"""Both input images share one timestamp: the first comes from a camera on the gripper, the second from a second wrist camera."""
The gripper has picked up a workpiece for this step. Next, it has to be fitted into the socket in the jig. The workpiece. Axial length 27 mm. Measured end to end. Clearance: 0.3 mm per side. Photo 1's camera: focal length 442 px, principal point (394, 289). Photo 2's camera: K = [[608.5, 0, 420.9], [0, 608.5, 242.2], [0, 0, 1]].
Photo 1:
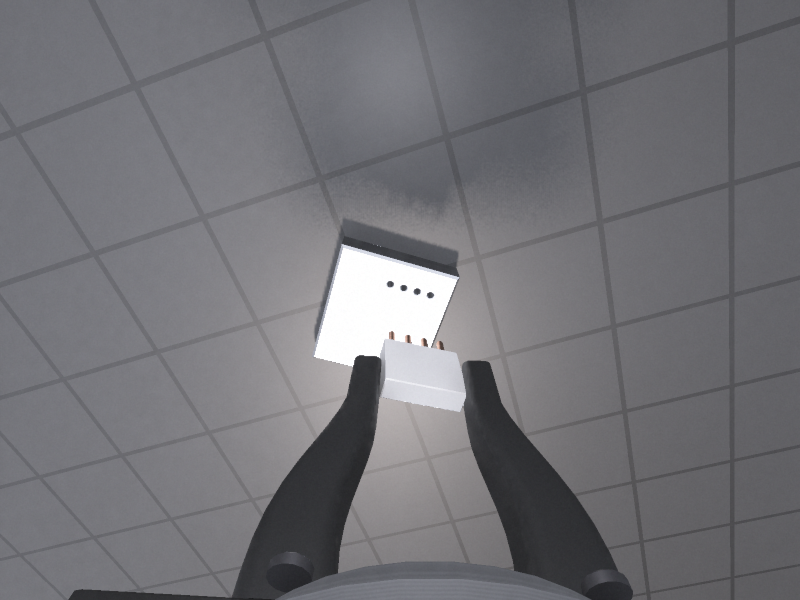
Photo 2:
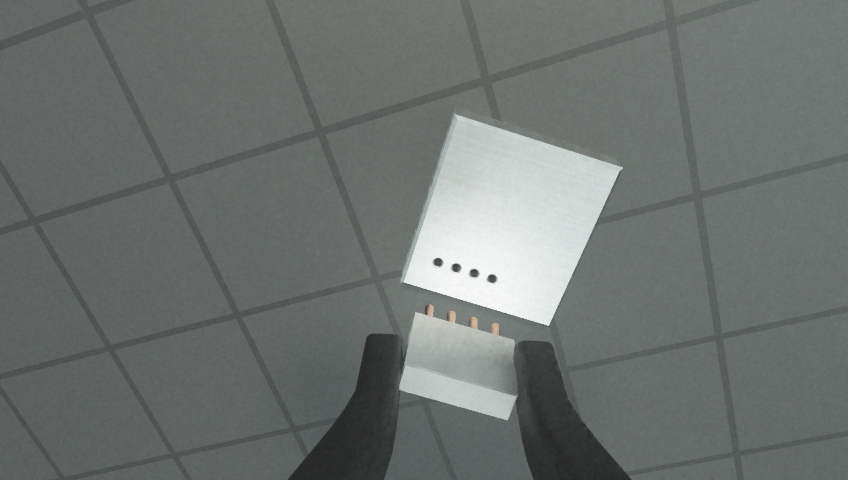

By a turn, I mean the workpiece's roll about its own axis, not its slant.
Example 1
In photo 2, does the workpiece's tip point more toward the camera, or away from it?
Away
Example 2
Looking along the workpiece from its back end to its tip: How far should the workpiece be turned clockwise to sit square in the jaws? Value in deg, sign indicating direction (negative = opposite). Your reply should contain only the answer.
-12.8
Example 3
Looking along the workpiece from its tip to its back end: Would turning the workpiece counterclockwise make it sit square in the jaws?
No
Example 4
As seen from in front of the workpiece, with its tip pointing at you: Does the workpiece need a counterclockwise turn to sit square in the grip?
No
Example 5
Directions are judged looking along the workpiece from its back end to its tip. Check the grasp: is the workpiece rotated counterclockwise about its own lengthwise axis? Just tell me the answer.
No
